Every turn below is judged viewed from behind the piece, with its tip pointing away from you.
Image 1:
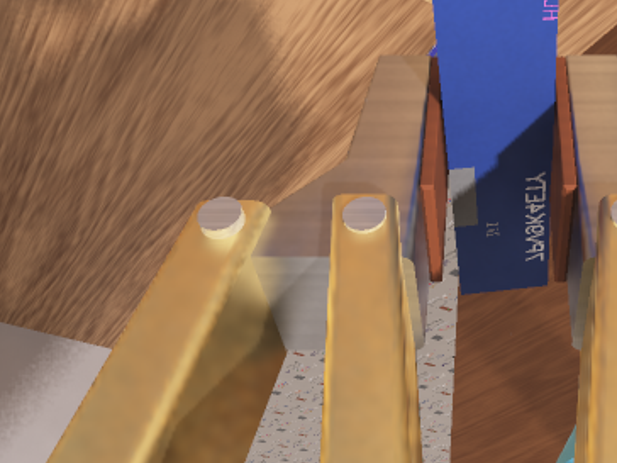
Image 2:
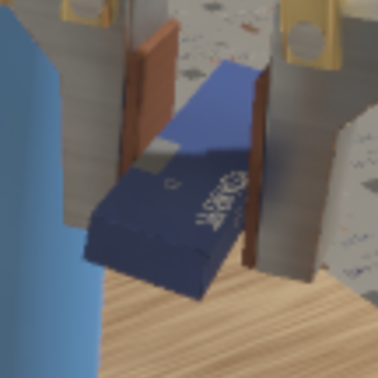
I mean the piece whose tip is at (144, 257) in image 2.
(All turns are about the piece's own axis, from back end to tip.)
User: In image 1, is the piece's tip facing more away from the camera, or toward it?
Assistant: away
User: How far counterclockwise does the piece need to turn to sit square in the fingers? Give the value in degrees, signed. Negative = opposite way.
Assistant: -6
